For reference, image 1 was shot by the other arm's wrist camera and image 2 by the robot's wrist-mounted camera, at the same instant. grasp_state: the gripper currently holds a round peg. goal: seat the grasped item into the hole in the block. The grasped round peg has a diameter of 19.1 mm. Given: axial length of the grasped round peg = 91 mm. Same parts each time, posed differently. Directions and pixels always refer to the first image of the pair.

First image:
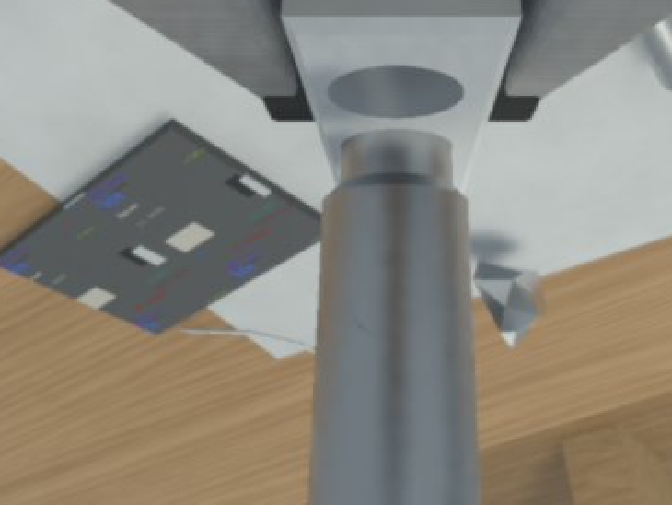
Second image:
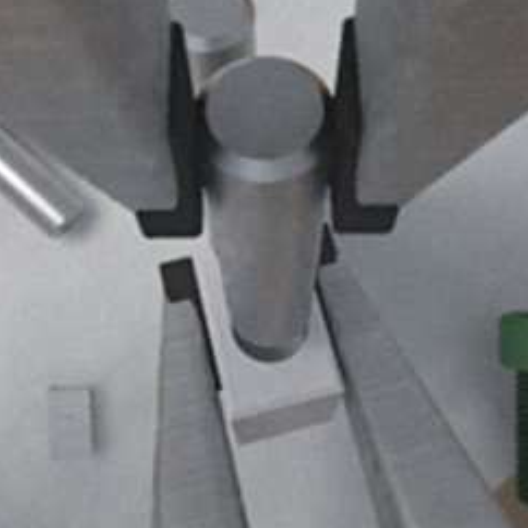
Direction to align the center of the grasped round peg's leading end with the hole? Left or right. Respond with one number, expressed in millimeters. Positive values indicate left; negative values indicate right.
0

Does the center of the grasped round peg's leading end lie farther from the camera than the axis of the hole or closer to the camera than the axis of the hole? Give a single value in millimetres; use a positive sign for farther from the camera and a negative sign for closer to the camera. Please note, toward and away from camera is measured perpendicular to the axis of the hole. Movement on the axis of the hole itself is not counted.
0

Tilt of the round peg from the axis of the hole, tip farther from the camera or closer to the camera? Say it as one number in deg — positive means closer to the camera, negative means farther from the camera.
0

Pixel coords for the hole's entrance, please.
(395, 94)

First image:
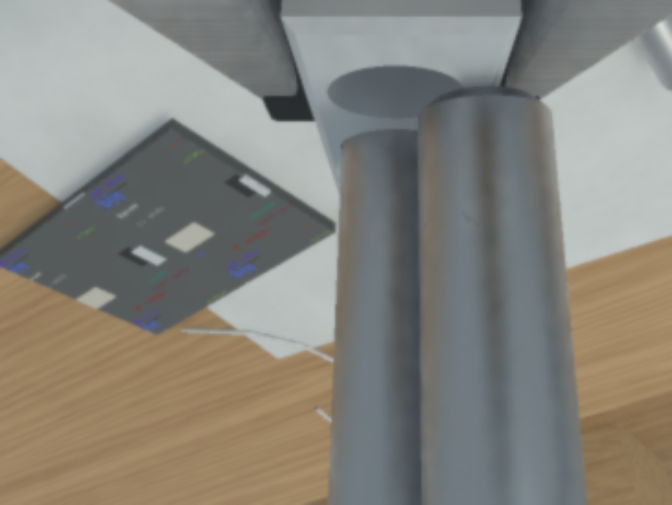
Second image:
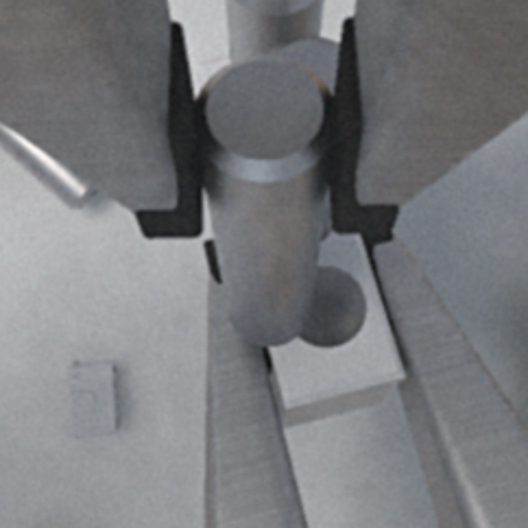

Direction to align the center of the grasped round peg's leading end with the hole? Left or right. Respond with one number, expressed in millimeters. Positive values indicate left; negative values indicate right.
12

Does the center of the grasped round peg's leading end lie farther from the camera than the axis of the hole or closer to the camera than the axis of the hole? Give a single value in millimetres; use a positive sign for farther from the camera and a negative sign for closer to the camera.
3

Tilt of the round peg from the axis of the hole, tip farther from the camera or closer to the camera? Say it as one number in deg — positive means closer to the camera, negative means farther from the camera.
3

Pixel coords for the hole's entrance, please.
(395, 94)

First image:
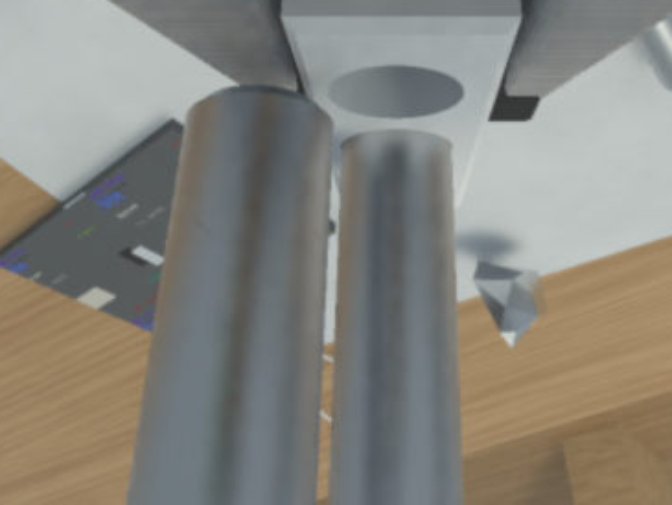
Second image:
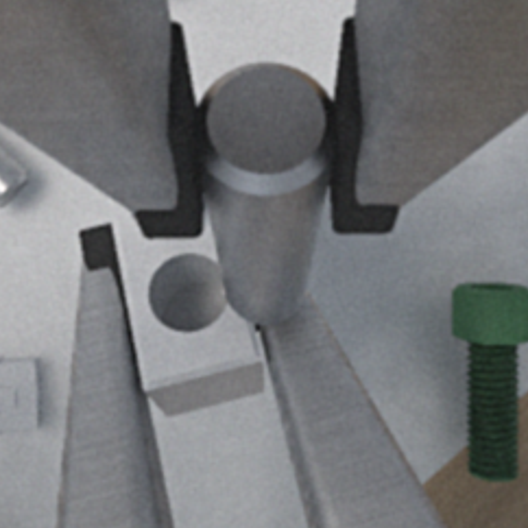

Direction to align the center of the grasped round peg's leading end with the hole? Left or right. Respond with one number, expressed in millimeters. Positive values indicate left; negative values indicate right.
-18

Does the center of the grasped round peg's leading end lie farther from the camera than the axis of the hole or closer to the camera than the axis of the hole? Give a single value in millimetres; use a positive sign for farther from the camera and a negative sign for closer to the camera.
-2

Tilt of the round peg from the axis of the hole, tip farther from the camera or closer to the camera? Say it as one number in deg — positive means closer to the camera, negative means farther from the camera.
-3

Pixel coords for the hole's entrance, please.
(395, 94)

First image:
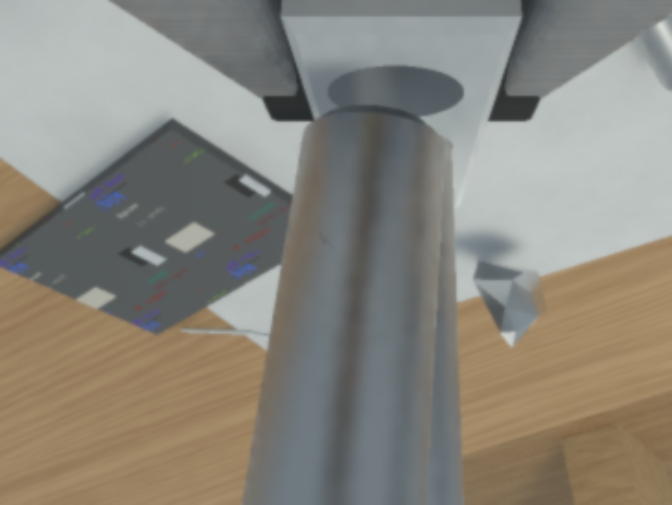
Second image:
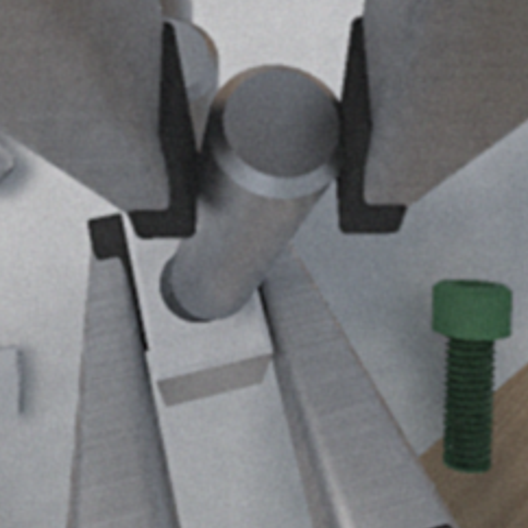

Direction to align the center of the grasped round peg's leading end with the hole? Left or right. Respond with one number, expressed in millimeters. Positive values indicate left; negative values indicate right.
-3

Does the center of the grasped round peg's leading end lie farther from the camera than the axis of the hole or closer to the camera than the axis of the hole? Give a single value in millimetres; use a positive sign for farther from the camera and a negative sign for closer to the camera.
-2

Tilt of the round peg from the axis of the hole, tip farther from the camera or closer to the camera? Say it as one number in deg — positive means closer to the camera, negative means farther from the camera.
-4

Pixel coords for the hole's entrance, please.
(395, 94)

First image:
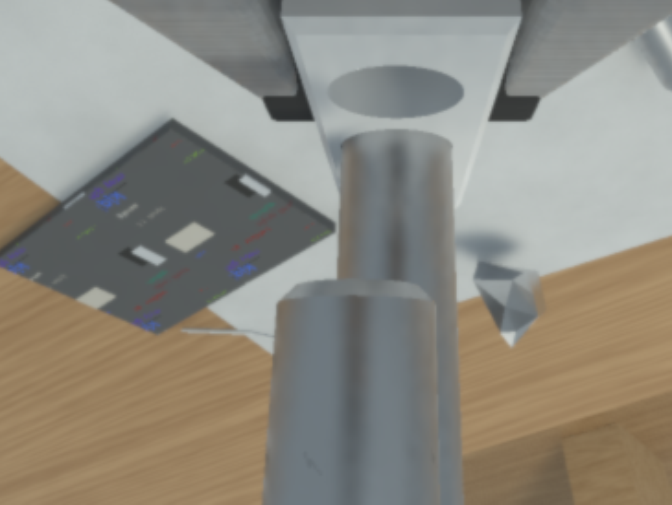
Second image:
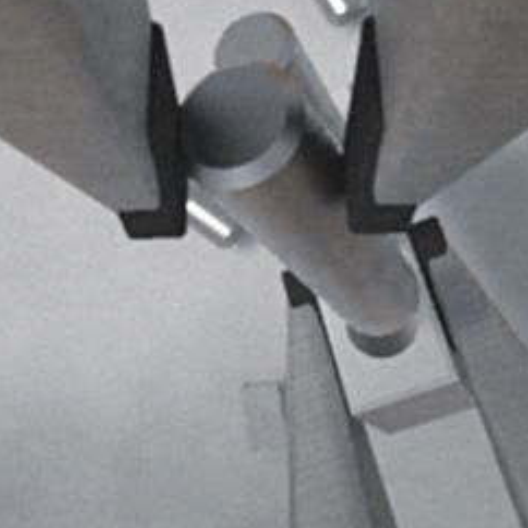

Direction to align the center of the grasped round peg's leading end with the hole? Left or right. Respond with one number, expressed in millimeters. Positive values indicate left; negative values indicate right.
-5

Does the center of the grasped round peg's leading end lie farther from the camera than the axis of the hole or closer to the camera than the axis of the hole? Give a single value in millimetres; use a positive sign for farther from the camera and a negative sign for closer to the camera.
-2

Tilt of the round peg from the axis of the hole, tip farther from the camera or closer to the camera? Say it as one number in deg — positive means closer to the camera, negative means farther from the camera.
0

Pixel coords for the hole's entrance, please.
(395, 94)
